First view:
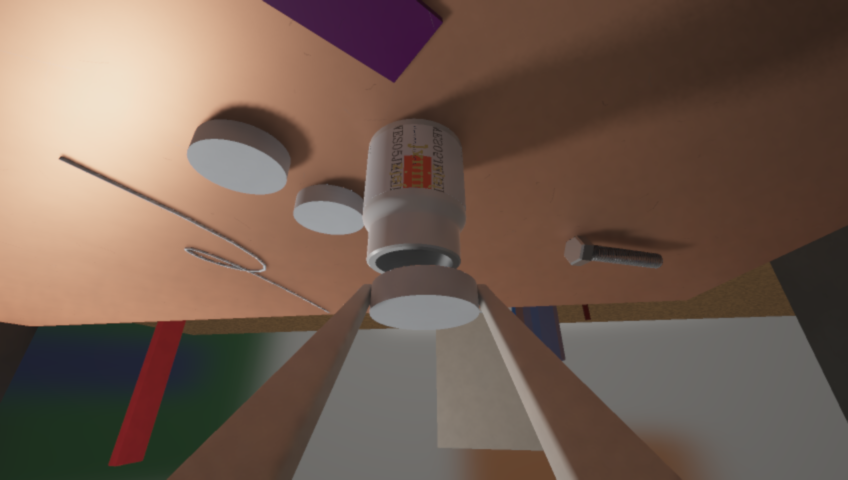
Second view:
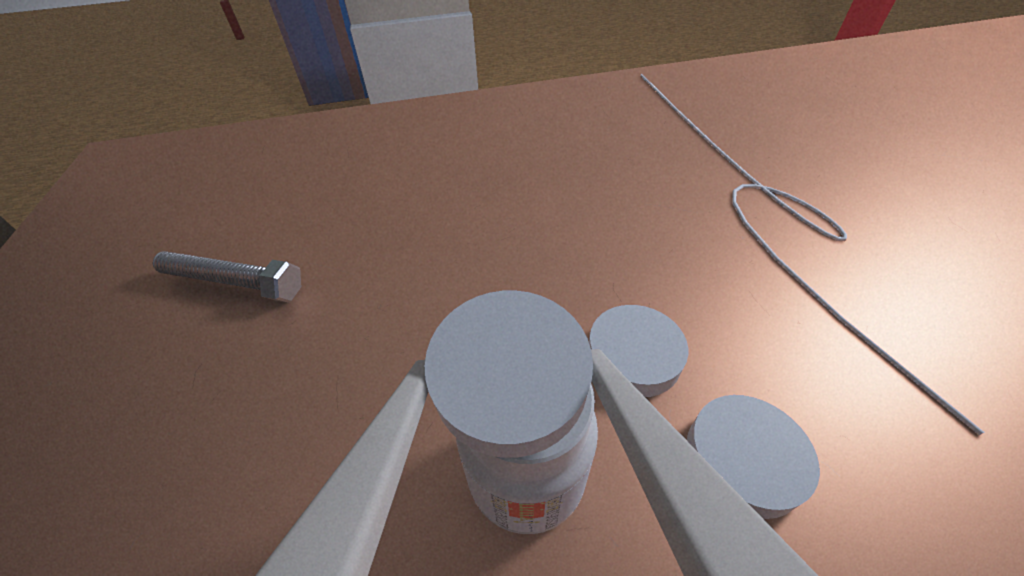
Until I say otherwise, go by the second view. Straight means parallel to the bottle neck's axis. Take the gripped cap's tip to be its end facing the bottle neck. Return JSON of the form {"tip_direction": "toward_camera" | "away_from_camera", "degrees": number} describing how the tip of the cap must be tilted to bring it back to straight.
{"tip_direction": "toward_camera", "degrees": 6}

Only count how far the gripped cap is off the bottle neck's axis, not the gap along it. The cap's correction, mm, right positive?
5.4 mm
